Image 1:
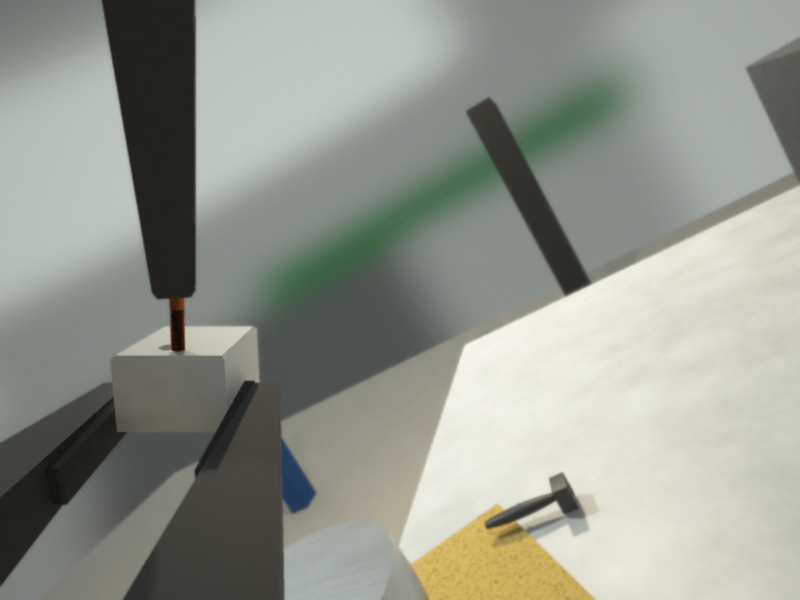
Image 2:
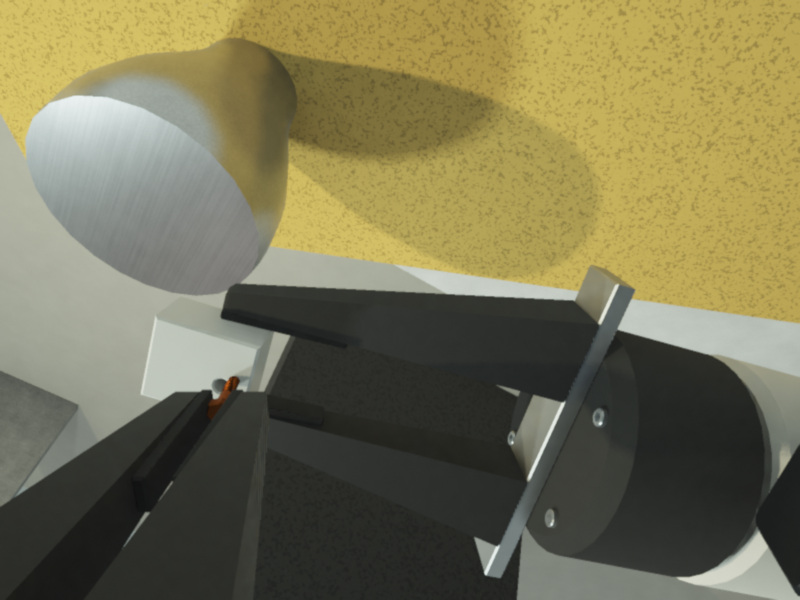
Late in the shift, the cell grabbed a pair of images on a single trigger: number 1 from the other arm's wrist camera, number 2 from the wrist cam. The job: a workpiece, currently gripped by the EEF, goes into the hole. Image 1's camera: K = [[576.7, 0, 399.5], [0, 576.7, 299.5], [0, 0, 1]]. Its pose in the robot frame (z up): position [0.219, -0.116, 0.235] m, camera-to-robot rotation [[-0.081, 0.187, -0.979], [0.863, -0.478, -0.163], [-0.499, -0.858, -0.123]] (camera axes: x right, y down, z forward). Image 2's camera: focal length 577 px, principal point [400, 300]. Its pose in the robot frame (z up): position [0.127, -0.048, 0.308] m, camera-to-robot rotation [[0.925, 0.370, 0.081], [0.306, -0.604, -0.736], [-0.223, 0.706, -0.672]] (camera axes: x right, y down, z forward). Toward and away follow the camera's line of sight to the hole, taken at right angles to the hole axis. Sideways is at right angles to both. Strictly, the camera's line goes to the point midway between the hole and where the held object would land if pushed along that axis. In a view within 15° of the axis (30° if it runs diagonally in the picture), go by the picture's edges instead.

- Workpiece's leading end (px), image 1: [178, 349]
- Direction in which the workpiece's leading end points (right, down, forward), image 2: [-0.07, -0.26, 0.96]
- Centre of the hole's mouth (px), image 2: [221, 386]
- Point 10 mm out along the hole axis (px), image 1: [166, 300]
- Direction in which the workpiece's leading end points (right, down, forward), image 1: [-0.08, 0.96, 0.28]
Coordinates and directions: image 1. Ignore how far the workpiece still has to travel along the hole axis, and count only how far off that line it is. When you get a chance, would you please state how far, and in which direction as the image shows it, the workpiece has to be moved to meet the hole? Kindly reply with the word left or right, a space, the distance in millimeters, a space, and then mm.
left 1 mm
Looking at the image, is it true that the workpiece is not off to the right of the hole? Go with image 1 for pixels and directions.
No
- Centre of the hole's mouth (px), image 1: [170, 347]
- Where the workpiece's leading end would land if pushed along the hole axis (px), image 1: [178, 350]
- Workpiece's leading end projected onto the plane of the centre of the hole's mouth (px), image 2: [234, 380]
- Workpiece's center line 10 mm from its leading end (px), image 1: [176, 303]
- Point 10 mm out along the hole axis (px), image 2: [207, 405]
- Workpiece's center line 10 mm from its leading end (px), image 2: [225, 397]
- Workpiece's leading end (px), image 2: [234, 380]
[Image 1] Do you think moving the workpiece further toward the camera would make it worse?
Yes
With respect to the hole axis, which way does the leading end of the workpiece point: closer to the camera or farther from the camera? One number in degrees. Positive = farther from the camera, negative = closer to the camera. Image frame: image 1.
7
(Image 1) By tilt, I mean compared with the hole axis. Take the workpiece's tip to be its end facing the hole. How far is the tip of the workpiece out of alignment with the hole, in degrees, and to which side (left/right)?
2 degrees, left
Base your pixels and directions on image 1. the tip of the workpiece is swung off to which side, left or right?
left
